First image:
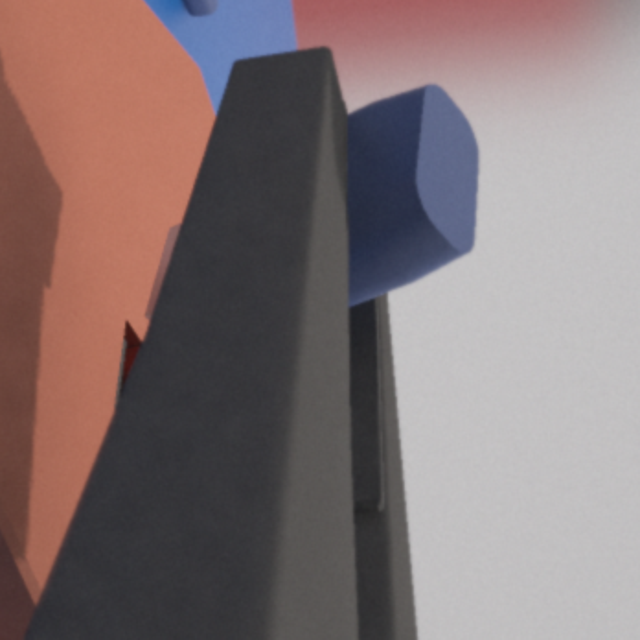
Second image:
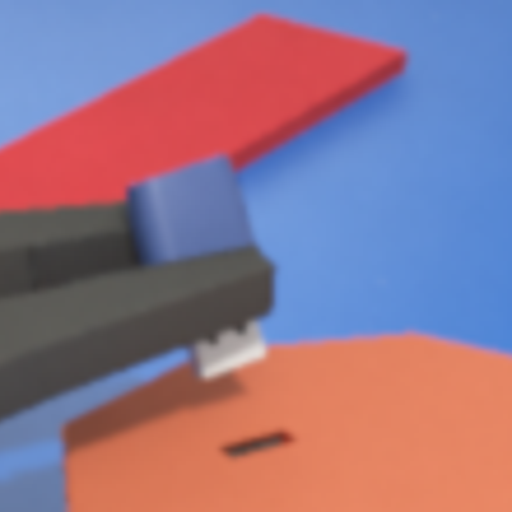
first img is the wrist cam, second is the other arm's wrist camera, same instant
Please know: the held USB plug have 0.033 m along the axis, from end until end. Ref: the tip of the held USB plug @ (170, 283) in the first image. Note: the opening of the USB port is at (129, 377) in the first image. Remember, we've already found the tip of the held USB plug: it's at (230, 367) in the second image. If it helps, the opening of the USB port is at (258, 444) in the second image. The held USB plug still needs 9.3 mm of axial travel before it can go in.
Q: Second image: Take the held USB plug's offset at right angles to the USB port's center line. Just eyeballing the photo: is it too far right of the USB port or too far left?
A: It's too far left.
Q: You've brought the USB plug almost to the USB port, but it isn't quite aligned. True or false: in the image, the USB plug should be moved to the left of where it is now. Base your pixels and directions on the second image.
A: False
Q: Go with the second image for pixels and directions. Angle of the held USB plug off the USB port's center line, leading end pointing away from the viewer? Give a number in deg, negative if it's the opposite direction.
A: -14
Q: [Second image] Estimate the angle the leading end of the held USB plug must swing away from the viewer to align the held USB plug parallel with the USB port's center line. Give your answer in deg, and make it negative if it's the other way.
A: 14
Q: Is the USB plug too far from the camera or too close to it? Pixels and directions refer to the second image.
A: Too far from the camera, by 10.8 mm.
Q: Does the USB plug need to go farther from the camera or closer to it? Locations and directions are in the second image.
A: Closer to the camera, by 10.8 mm.
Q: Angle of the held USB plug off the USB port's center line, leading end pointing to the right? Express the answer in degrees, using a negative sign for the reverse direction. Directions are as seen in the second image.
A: 14
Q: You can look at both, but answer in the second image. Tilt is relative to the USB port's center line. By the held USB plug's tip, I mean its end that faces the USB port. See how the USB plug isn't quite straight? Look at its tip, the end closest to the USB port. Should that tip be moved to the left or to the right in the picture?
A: Left
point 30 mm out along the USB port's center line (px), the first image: (397, 324)
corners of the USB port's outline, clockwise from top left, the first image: (126, 317), (143, 344), (132, 438), (113, 412)
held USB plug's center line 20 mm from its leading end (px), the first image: (327, 217)
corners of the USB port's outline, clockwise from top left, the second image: (217, 447), (283, 430), (298, 440), (232, 458)
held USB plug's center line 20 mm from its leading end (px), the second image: (198, 251)
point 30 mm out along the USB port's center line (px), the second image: (255, 269)
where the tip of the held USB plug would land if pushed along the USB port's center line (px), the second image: (232, 418)
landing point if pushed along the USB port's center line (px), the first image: (85, 301)
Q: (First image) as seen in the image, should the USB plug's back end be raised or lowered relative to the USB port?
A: it should be lowered.
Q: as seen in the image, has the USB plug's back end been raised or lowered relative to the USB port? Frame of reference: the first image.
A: it's been raised.
